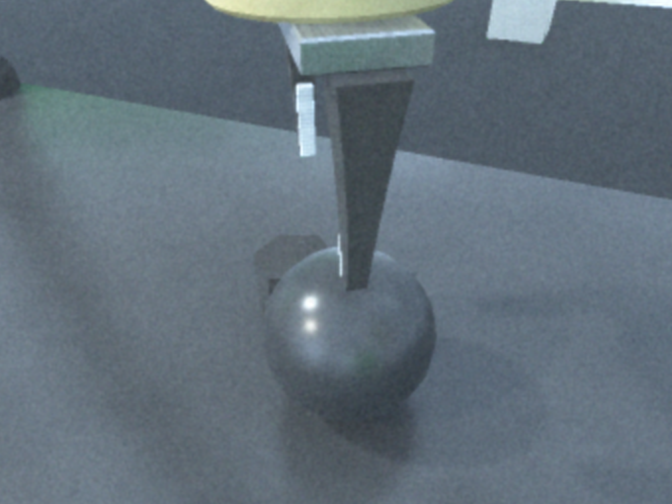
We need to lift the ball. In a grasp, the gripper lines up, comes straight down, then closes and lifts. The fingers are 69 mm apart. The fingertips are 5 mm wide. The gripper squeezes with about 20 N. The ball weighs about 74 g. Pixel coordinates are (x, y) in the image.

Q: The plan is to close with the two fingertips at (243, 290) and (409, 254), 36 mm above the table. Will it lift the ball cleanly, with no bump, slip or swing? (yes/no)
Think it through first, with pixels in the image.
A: Way in: clear.
The fingers overlap it by 9 mm from their tips.
They only catch its edge, so the first finger pushes it aside.
Answer: no
